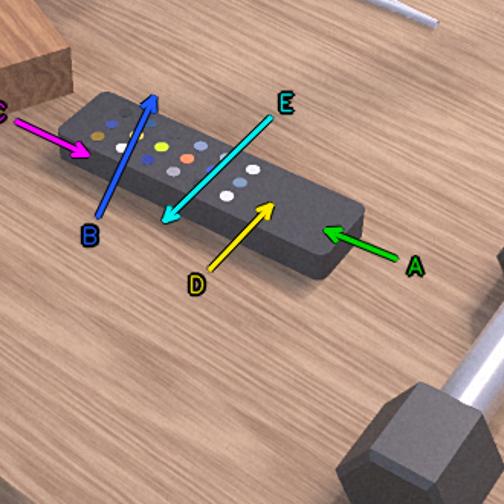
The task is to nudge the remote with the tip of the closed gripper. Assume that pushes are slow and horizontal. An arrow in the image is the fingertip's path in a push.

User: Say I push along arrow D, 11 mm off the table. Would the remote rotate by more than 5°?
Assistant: Yes.
